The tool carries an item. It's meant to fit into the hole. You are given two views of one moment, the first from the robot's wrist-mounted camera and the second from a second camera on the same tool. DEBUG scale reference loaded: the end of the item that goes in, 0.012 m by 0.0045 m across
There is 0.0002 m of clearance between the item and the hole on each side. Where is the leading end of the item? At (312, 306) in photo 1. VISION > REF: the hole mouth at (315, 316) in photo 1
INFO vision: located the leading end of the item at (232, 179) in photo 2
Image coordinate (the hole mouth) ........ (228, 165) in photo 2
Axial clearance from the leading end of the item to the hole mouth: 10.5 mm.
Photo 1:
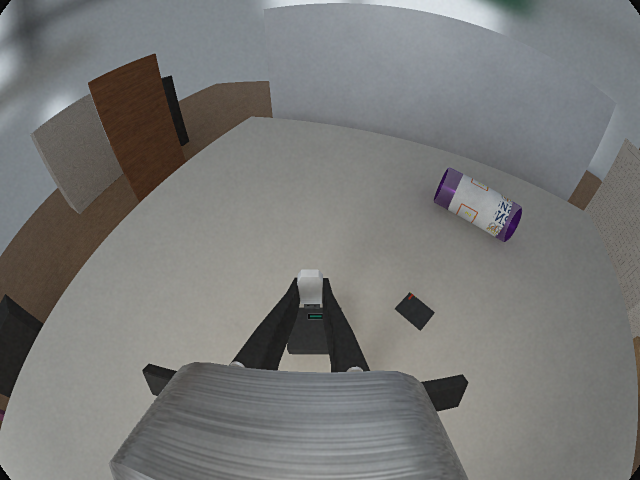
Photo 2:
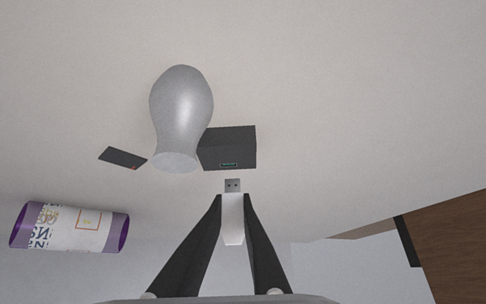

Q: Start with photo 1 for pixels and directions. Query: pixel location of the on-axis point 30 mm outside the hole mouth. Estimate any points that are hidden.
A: (315, 300)
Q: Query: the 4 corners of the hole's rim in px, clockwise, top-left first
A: (308, 313), (323, 314), (323, 319), (307, 319)
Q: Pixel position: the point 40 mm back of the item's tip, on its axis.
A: (310, 279)
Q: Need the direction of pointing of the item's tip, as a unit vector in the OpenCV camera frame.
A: [0.00, 0.65, 0.76]
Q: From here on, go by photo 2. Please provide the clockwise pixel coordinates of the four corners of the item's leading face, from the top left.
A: (224, 178), (240, 178), (240, 180), (225, 181)
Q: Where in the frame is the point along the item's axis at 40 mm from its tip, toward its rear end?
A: (233, 232)
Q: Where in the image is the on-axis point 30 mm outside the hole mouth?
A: (228, 202)
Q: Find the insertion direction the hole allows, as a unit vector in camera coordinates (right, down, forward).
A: [-0.03, -0.87, 0.50]
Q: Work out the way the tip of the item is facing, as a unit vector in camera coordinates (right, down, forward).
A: [-0.03, -0.87, 0.50]
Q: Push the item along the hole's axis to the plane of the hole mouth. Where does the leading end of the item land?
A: (232, 167)
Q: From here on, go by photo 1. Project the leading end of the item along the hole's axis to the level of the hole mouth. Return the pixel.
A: (312, 311)
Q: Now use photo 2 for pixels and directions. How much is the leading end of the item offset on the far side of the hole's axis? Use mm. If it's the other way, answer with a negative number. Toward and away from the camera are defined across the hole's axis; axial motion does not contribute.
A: +4
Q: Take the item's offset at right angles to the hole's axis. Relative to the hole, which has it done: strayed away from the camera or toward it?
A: away
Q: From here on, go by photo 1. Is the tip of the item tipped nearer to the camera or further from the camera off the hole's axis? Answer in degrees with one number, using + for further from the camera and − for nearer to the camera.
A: 0
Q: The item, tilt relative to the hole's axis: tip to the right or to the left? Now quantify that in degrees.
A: 0°
